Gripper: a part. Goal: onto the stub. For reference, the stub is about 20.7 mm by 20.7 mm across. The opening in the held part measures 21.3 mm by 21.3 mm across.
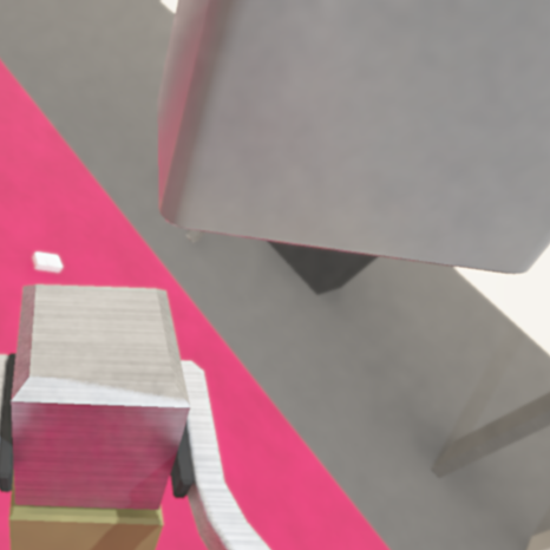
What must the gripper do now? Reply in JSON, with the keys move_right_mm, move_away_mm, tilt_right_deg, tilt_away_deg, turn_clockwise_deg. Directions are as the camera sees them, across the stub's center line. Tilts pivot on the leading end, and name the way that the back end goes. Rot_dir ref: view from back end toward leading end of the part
{"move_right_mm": -16.5, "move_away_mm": 2.7, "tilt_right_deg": -3, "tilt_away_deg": -1, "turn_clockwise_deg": -7}
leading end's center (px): (305, 167)
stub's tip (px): (98, 328)
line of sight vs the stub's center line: 46°
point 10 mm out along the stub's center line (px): (105, 267)
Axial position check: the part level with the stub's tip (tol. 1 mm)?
no
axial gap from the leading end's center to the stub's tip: 27.2 mm
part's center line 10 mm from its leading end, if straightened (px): (349, 43)
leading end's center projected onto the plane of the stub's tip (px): (229, 376)
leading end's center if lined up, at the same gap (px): (121, 125)
